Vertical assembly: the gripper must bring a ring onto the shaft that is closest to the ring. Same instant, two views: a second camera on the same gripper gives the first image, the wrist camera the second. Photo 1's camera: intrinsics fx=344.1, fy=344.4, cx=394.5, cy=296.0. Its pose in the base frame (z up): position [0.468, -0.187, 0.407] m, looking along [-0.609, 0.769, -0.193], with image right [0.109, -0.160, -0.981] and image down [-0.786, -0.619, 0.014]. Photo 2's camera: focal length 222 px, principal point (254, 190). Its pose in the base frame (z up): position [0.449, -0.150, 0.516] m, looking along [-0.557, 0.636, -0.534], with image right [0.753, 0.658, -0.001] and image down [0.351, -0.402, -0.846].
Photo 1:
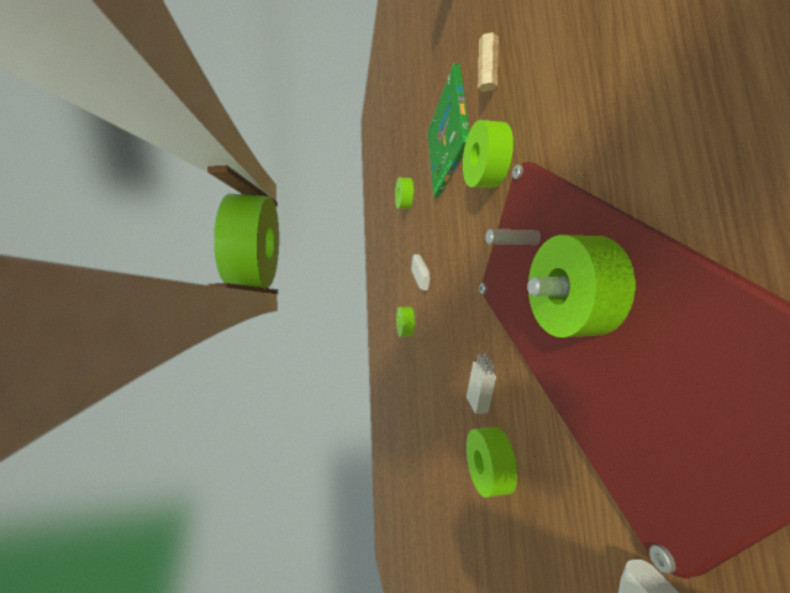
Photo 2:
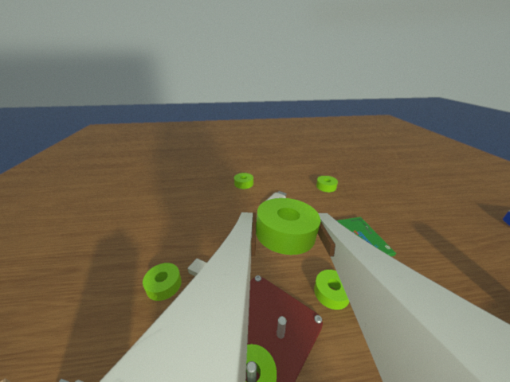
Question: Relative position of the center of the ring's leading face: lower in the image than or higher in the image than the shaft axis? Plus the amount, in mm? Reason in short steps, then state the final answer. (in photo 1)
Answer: Leading end at (269, 243), shaft at (488, 236)
Gap along the axis ≈ 87.2 mm
Pushed straight on, it lands at (485, 246)
Its miss has a component of 10.3 px down in the image
Scale that way ≈ 2.41 px/mm
Offset = 10.3 / 2.41 = 4.3 mm
=> 4.3 mm lower
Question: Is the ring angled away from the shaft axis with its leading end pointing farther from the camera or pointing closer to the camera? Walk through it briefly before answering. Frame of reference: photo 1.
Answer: Leading end at (269, 243)
10 mm back along its center line: (242, 241)
If it were straight, that would be at (241, 243)
The difference has a component of 0.5 px farther from the camera
At about 0.64 px/mm, that's 0.5 / 0.64 = 0.8 mm
Its rear end leans asin(0.8 / 10) = 5° that way, so its leading end points closer to the camera
=> Closer
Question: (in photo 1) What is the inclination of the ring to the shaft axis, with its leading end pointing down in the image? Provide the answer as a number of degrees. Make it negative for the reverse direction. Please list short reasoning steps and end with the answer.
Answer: Leading end at (269, 243)
10 mm back along its center line: (242, 241)
If it were straight, that would be at (241, 243)
The difference has a component of 1.6 px up in the image
At about 2.73 px/mm, that's 1.6 / 2.73 = 0.6 mm
Its rear end leans asin(0.6 / 10) = 3° that way, so its leading end points down in the image
=> 3
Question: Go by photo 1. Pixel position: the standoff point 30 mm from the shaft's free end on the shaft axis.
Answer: (418, 235)
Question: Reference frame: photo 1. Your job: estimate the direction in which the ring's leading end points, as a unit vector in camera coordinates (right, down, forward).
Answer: [0.99, 0.06, 0.13]
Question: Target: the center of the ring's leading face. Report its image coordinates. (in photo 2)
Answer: (285, 233)
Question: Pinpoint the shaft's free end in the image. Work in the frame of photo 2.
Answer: (282, 319)
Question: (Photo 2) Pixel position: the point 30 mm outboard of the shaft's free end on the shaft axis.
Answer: (285, 296)
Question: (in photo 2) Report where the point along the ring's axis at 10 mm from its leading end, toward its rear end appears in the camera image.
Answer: (287, 219)
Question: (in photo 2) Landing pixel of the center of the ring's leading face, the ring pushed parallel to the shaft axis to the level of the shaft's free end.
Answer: (277, 316)
